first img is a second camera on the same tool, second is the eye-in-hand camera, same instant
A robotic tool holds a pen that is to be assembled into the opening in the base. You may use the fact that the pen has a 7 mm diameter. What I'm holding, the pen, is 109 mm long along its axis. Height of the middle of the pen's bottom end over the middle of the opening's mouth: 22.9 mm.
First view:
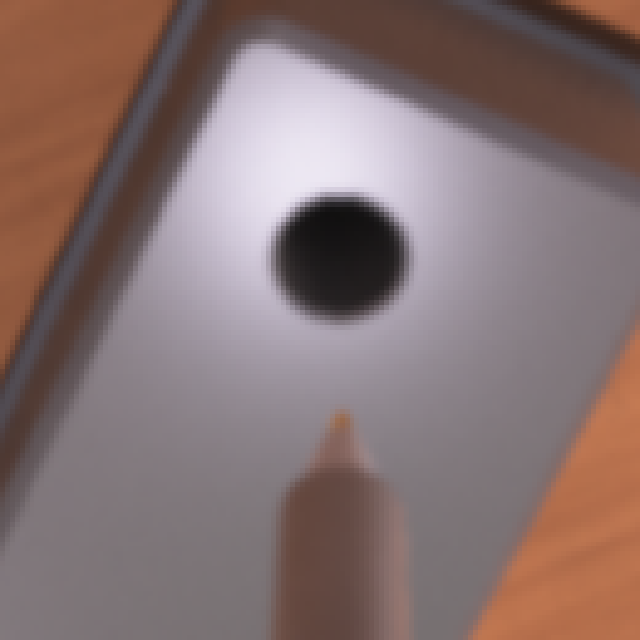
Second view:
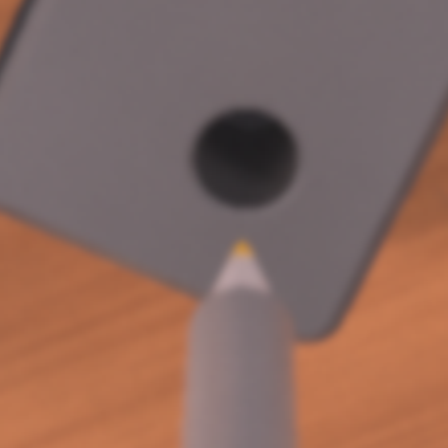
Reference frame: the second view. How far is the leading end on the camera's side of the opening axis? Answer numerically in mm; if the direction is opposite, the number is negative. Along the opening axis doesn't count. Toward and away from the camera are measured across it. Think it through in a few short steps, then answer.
The second view: leading end at (242, 247), opening at (246, 161)
The first view: leading end at (341, 415), opening at (339, 258)
Let g be the gap along the axis, d the offset away from the second view's camera, and s the offset to the right in the second view
s ≈ 0.0 mm
In the second view it looks 6.2 mm out along the axis: 0.31 g + 0.95 d = 6.2
In the first view it looks 9.5 mm out along the axis: 0.37 g - 0.93 d - 0.06 s = 9.5
Solving: g = 23.1 mm, d = -1.0 mm
Answer: 1.0
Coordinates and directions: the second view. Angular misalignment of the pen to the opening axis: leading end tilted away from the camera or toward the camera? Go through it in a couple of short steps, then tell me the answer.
If it were straight, the pen would be seen about 21° from end-on
It's seen about 23° from end-on
Its tail end leans 23 - 21 = 2° away from the camera, so its leading end points toward the camera
Answer: toward
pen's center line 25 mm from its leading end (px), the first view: (339, 610)
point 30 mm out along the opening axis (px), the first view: (343, 452)
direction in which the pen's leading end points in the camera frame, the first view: [-0.01, -0.24, 0.97]
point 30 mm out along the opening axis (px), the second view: (239, 297)
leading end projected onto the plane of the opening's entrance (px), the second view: (247, 150)
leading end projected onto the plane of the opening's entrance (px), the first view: (338, 271)
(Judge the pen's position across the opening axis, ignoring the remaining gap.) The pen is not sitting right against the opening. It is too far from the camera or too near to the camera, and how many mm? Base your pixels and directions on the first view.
Too far from the camera, by 1.0 mm.
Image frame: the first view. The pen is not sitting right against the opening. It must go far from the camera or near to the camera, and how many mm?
Near to the camera, by 1.0 mm.
